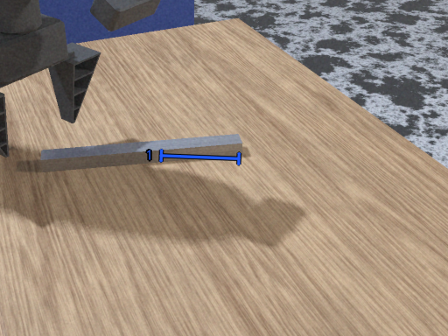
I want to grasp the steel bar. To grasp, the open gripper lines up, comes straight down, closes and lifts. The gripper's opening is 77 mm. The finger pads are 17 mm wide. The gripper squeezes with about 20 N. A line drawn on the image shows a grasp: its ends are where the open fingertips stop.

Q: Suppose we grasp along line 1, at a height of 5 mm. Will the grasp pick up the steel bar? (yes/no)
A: no
